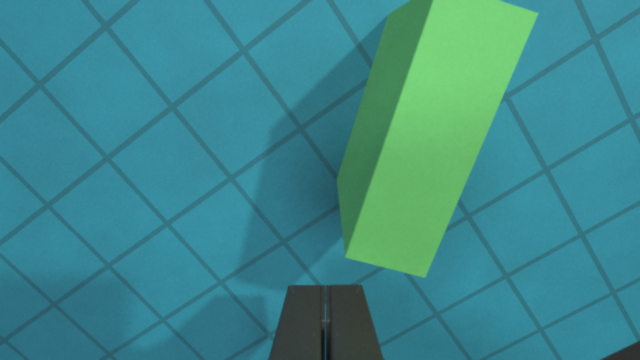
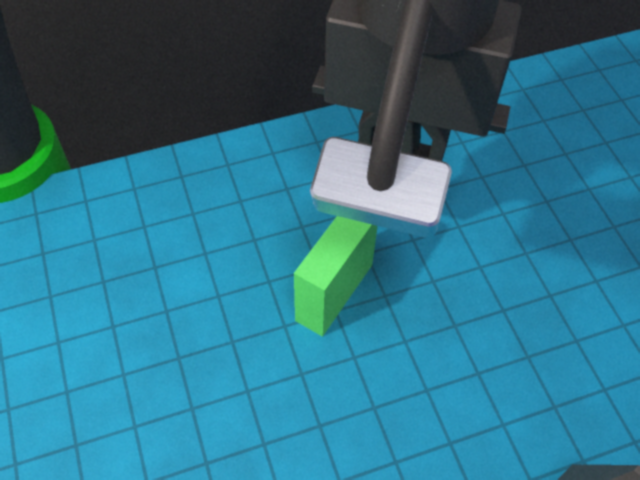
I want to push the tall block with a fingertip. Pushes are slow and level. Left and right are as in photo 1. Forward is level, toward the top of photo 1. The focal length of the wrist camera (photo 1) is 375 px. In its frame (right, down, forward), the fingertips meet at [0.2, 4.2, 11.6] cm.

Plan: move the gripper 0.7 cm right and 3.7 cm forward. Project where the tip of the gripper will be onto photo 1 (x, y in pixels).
[350, 207]

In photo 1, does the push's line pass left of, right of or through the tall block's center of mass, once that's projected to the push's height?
Left of it

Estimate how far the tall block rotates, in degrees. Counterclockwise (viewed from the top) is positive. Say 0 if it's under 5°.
-7

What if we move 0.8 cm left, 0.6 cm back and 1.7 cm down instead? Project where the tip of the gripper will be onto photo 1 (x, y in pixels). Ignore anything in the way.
[302, 298]

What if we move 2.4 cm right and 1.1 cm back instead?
[401, 347]

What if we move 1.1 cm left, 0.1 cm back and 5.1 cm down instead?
[300, 242]
